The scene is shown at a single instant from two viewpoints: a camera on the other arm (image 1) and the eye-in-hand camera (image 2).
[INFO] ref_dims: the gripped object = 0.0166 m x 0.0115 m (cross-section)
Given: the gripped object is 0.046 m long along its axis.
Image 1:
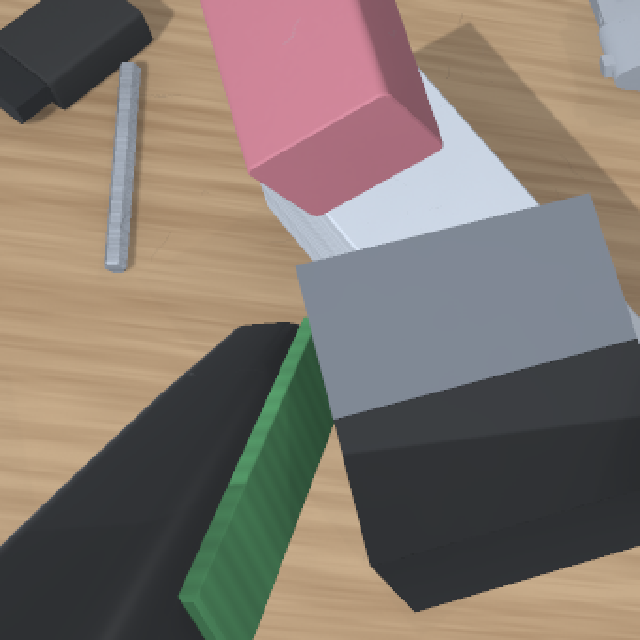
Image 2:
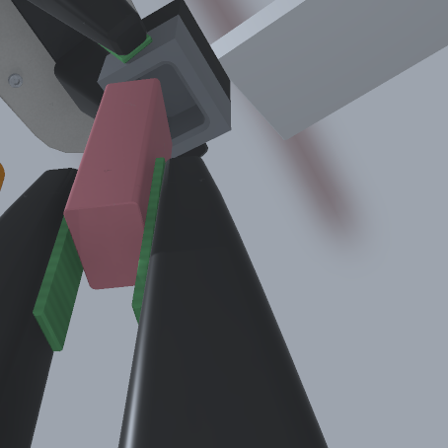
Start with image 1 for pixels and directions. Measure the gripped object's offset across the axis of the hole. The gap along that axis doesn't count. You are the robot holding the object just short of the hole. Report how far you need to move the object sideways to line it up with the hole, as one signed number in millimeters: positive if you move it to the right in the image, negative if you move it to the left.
+7.2 mm
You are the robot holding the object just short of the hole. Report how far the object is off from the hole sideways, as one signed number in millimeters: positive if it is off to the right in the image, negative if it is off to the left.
-7.2 mm
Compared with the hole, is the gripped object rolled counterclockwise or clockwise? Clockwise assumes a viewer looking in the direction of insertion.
Clockwise
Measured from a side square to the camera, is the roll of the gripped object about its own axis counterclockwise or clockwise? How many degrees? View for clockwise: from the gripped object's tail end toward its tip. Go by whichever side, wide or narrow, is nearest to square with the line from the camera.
Clockwise, 25 degrees
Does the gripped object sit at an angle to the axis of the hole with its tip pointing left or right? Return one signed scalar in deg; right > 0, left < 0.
2
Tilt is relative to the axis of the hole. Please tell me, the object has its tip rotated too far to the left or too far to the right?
Too far to the right.
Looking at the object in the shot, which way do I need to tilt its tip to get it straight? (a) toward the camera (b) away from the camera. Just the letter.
b
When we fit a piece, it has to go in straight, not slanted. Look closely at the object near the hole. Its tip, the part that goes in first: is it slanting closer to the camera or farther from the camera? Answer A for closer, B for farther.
A
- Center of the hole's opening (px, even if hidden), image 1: [460, 283]
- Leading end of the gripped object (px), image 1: [348, 159]
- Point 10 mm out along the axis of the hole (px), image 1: [435, 196]
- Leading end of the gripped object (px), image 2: [140, 116]
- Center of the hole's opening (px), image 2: [166, 106]
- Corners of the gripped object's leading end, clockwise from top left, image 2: [104, 83], [159, 77], [173, 147], [122, 153]
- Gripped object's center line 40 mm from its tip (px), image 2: [117, 227]
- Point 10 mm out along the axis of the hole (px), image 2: [163, 127]
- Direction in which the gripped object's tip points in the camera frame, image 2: [-0.02, -0.64, 0.77]
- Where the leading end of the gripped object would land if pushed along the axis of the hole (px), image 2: [147, 83]
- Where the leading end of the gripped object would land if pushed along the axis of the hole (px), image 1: [386, 299]
